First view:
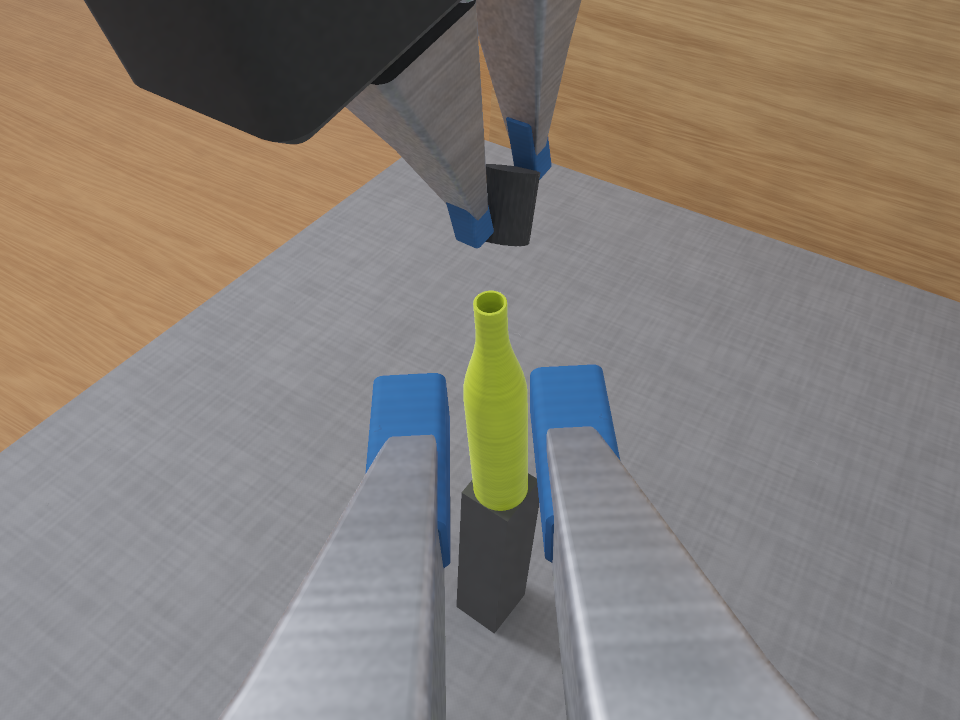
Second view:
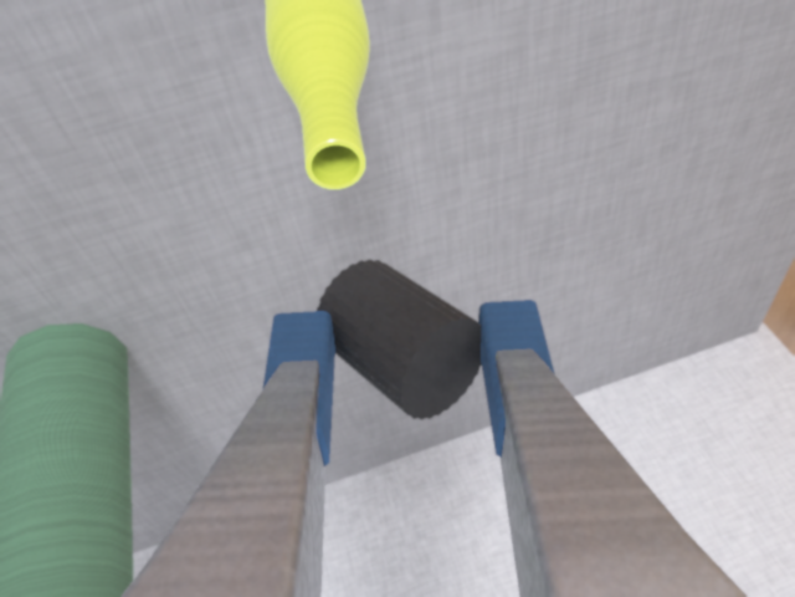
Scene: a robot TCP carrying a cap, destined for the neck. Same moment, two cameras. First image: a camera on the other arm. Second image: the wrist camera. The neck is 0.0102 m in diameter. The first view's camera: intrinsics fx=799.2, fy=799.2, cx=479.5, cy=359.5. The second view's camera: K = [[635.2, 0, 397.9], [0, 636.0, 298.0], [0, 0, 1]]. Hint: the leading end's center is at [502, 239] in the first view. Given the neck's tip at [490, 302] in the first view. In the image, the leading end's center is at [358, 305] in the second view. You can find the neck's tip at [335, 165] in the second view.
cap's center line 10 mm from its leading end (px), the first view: [507, 202]
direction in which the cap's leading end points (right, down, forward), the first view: [-0.13, 0.93, 0.34]
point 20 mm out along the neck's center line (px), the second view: [346, 245]
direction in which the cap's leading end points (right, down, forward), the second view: [-0.63, -0.43, 0.65]
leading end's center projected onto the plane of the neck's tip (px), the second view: [341, 188]
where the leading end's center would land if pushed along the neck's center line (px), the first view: [504, 308]
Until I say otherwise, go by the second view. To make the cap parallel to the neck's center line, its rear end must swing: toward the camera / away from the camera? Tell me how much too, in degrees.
11 deg away
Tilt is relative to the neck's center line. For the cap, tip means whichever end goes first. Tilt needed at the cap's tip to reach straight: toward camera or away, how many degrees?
Toward, 11°
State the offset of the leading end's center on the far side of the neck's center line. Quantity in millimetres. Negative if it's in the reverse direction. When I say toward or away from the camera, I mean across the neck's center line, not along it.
+5
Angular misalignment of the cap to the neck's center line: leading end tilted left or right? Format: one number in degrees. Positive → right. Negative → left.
-32
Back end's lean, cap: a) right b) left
a
